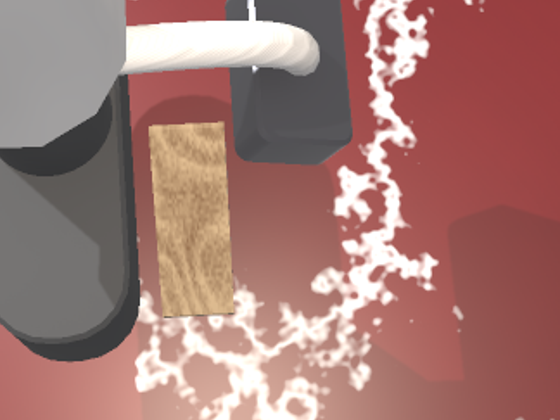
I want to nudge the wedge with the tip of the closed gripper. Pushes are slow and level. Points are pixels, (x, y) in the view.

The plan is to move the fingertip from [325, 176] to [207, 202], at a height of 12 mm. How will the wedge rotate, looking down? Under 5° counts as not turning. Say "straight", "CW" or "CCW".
straight
